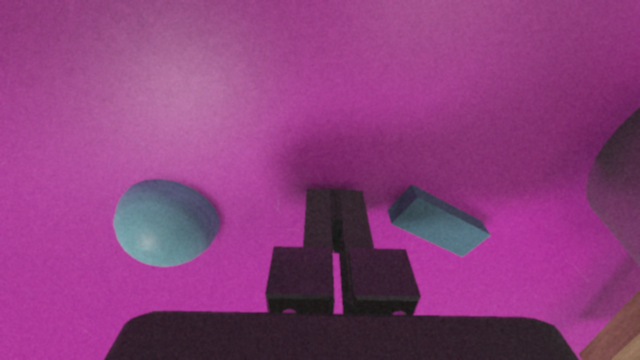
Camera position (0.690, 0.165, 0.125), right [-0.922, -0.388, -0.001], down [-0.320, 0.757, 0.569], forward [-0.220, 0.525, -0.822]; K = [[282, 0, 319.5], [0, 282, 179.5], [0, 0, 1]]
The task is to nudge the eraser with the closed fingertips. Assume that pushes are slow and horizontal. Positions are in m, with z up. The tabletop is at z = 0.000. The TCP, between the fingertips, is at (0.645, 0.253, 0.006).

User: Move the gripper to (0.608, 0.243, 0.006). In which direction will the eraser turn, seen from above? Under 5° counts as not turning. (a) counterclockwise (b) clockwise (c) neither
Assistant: c

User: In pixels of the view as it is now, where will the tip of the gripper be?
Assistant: (402, 212)
